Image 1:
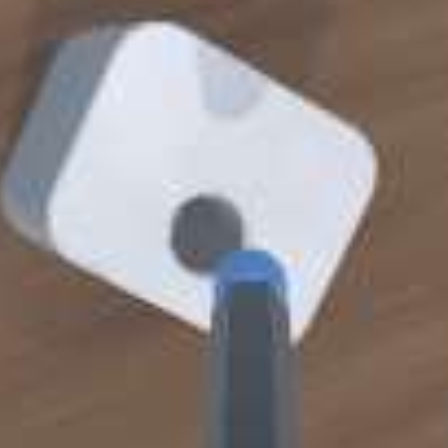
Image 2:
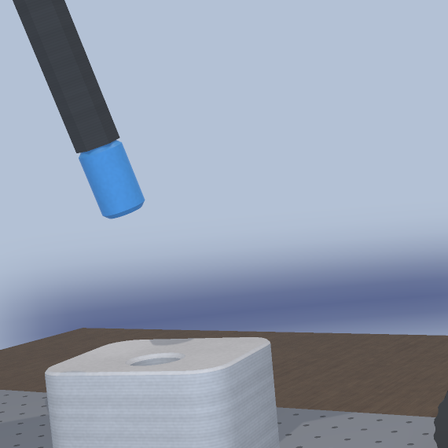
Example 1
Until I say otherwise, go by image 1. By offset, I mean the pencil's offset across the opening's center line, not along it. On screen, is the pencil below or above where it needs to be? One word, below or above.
below

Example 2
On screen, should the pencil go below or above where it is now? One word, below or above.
above

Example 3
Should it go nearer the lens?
No

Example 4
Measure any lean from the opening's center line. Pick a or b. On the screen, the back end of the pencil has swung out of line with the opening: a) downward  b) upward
a

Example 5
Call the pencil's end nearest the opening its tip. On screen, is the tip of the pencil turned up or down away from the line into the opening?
up

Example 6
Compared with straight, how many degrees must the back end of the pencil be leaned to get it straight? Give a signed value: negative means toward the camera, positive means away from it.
+12°

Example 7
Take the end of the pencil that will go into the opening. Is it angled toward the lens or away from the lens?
Away from the lens

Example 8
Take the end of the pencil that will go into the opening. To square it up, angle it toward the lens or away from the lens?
Toward the lens
